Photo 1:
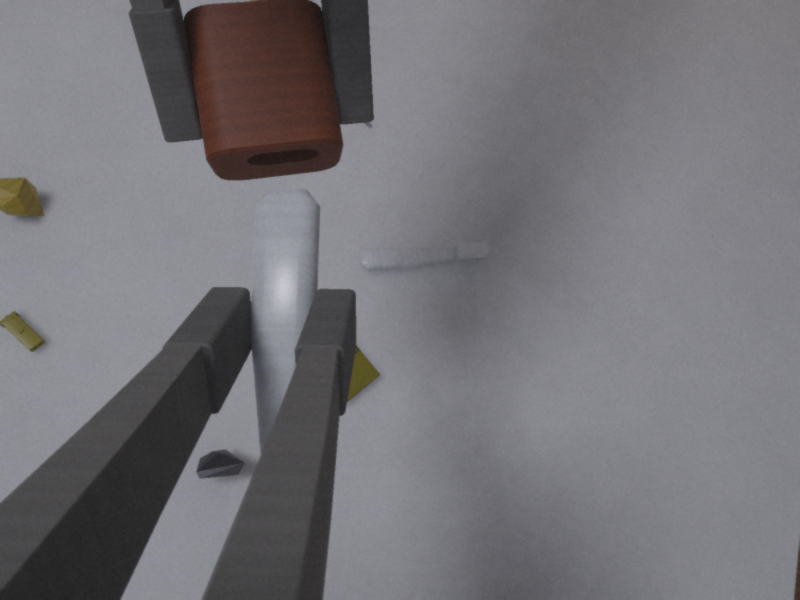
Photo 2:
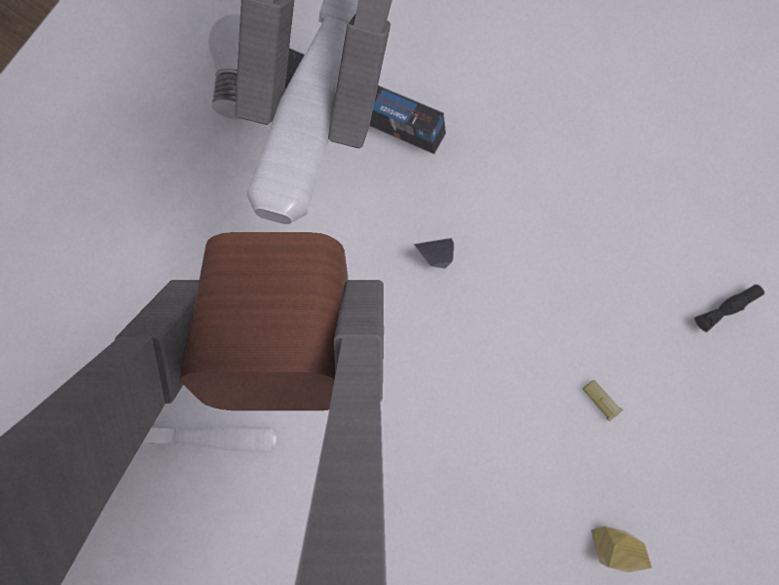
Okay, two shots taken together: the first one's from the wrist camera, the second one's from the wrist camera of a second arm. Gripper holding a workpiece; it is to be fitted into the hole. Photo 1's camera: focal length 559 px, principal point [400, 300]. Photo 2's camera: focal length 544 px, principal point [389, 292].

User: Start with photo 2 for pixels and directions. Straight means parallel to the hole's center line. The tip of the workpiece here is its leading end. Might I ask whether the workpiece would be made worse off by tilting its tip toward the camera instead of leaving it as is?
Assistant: No
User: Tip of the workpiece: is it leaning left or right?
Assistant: Left.
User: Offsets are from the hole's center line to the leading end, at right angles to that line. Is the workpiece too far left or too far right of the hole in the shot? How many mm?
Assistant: Left, 1 mm
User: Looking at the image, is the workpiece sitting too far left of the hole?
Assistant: Yes
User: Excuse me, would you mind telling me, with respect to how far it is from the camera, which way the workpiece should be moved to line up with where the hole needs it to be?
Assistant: Farther from the camera
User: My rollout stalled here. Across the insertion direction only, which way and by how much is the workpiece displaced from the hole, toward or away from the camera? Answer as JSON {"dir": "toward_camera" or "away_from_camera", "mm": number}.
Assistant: {"dir": "toward_camera", "mm": 2}
